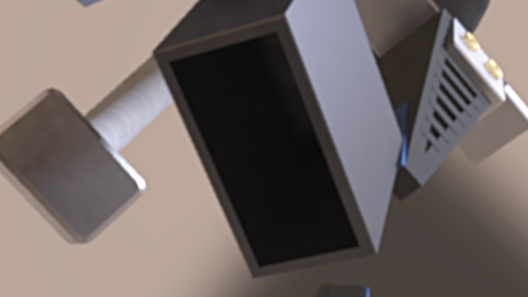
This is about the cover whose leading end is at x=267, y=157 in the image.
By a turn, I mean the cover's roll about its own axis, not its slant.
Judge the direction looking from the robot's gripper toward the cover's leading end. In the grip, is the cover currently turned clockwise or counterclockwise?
counterclockwise
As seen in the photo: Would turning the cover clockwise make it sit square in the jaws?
no
